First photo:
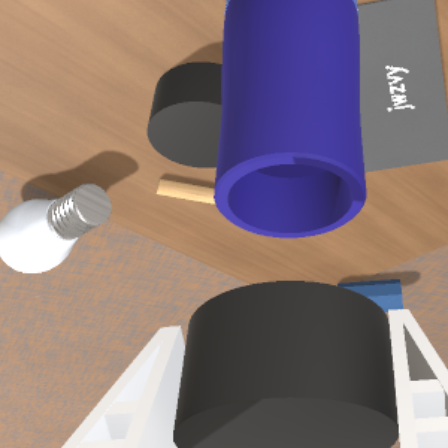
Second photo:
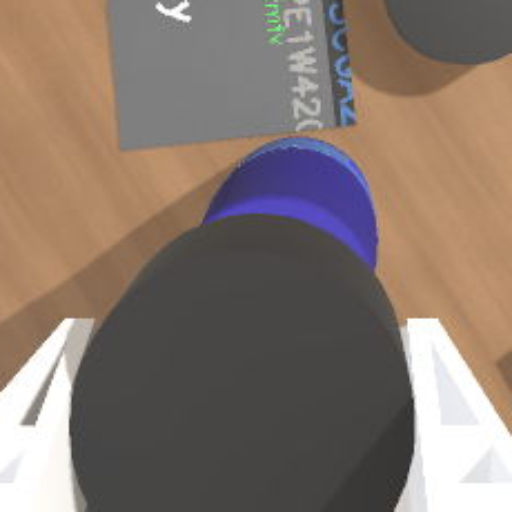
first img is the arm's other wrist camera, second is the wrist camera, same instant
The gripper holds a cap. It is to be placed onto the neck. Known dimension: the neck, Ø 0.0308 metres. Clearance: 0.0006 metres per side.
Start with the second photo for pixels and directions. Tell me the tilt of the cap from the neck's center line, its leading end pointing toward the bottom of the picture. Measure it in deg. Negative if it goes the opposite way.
-3
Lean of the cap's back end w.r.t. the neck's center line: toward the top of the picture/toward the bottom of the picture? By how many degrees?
3° down
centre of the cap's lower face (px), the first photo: [290, 329]
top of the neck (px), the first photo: [290, 200]
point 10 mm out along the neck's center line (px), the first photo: [290, 245]
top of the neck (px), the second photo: [272, 302]
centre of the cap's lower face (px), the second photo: [256, 360]
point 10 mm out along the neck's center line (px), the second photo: [267, 322]
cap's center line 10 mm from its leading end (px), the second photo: [249, 394]
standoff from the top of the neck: 26.3 mm
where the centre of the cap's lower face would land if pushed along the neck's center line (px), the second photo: [272, 302]
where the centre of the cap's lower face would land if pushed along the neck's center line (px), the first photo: [290, 201]
